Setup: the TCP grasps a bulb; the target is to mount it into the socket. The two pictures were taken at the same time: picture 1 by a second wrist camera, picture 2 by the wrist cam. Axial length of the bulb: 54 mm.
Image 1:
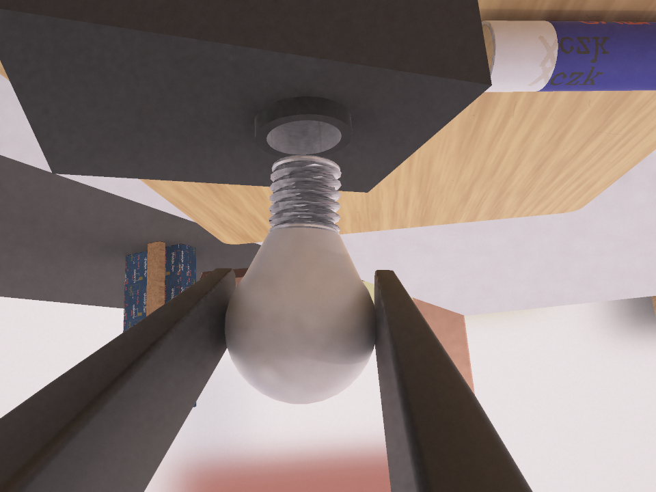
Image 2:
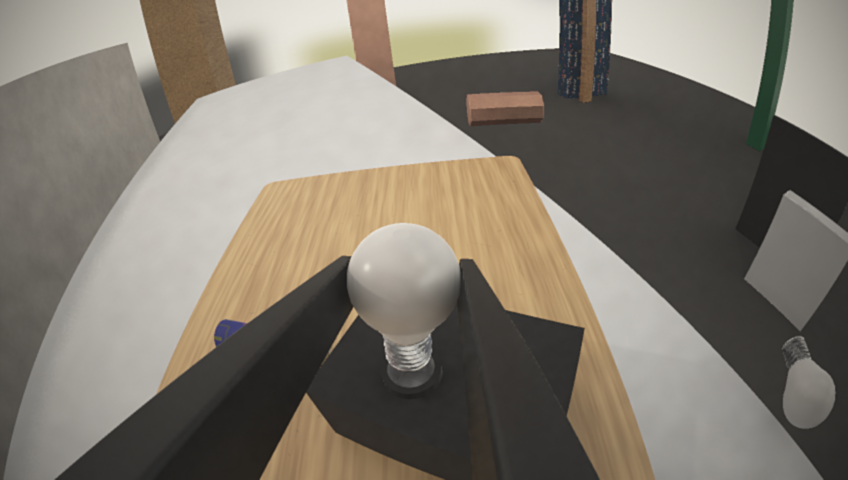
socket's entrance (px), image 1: (304, 138)
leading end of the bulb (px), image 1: (306, 167)
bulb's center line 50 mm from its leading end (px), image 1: (299, 384)
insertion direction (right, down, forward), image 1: [-0.07, -0.97, 0.24]
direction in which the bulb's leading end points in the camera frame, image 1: [0.02, -0.98, 0.21]
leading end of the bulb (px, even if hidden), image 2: (408, 354)
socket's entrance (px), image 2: (410, 367)
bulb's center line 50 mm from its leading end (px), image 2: (401, 245)
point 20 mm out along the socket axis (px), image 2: (403, 335)
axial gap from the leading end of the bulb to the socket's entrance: 6.8 mm
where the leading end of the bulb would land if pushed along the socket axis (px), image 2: (411, 363)
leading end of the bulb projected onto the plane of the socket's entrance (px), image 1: (304, 141)
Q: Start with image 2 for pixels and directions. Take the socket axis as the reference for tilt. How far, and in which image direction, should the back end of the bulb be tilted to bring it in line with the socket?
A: 5° to the left
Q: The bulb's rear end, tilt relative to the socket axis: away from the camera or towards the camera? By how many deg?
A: 0°
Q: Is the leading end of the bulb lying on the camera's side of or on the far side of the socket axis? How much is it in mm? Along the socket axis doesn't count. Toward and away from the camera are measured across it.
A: far side, 1.4 mm
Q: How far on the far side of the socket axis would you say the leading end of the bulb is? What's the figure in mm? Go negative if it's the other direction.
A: 1.4
